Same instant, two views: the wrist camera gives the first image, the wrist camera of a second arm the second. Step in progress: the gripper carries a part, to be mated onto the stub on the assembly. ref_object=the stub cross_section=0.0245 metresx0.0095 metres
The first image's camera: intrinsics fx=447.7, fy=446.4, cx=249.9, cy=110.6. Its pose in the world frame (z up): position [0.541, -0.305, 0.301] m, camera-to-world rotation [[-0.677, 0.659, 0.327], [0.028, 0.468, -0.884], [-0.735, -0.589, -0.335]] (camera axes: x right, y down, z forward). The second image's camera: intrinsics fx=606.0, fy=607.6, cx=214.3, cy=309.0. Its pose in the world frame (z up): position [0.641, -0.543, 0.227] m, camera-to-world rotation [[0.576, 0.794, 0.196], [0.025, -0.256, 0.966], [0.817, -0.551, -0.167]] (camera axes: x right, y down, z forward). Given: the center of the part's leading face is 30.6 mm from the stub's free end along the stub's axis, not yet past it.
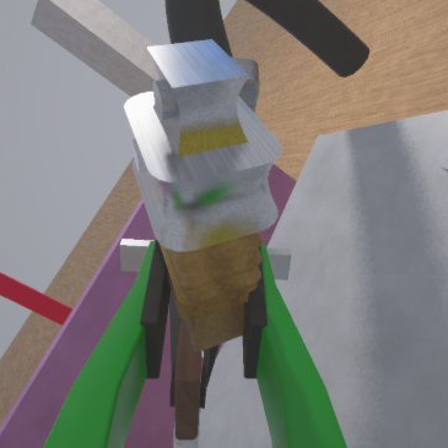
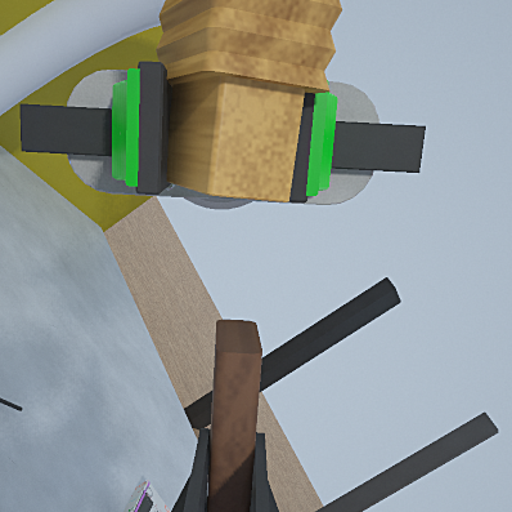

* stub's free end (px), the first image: x=189, y=349
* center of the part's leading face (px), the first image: x=205, y=304
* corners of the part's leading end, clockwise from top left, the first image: x=170, y=277, x=214, y=264, x=246, y=334, x=195, y=353
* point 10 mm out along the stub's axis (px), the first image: x=190, y=332
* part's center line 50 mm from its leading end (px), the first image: x=200, y=190
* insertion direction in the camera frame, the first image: [-0.08, 0.88, 0.46]
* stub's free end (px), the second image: x=237, y=335
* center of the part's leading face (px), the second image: x=221, y=190
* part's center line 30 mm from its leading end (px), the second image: x=238, y=39
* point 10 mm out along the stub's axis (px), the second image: x=240, y=290
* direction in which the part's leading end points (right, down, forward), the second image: [-0.11, 0.96, 0.25]
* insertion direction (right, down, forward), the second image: [-0.05, 0.96, 0.26]
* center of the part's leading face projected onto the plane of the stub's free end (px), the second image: x=213, y=328
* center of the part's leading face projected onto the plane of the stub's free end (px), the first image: x=202, y=359
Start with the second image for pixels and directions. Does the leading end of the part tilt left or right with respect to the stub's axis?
left
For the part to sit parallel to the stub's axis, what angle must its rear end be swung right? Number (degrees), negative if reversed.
-4
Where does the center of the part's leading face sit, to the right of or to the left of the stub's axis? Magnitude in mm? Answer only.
left, 5.4 mm
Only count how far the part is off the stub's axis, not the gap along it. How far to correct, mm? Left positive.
-5.4 mm
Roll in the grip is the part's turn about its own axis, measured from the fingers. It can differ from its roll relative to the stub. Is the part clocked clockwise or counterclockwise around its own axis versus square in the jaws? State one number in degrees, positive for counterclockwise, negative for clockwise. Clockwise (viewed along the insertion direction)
20
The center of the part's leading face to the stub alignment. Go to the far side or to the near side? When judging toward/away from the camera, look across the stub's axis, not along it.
near side
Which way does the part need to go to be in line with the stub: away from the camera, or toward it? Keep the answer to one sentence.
It needs to go toward the camera.
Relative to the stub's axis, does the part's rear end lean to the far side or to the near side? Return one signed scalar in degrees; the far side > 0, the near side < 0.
0
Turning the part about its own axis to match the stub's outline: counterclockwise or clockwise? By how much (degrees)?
clockwise, 20°
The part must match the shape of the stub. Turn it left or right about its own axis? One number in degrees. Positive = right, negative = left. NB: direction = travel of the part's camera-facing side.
-20
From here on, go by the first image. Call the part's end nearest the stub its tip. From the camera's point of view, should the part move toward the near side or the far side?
Toward the far side.
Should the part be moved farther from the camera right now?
Yes
